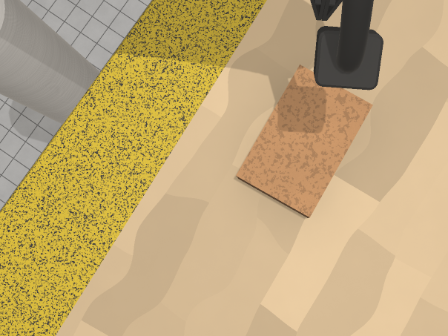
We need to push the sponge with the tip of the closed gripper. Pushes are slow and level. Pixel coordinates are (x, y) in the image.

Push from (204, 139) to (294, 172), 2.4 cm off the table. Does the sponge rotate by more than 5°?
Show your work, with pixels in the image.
In the image, it goes mostly right.
The center of mass is at (303, 142).
The push's line passes below the center of mass.
Pushing right, below the center of mass, turns it counterclockwise.
Answer: Yes
